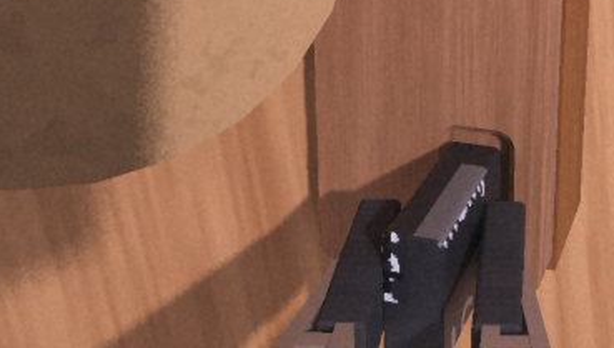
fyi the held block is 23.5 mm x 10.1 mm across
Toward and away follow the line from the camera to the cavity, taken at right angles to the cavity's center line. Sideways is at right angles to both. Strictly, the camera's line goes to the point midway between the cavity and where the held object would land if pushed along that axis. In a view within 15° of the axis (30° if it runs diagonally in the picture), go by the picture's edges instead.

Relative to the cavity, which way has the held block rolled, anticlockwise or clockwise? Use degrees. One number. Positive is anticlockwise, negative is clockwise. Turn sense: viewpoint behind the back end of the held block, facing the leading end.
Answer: 0
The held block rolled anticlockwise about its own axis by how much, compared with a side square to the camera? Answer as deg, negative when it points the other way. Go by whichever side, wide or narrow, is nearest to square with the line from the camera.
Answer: 27
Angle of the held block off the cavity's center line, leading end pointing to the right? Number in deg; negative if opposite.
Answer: 0
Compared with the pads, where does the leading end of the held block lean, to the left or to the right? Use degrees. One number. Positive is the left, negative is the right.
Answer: -13
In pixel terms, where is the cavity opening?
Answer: [475, 196]
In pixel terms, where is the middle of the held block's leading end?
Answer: [474, 200]
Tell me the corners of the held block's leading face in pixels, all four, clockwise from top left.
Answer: [452, 141], [499, 148], [497, 256], [451, 249]
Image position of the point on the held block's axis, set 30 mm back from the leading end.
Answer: [415, 300]
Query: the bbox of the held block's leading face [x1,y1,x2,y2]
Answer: [451, 141, 499, 256]
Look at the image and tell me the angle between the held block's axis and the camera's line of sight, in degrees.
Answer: 35°
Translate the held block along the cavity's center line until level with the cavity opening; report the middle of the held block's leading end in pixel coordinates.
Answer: [476, 196]
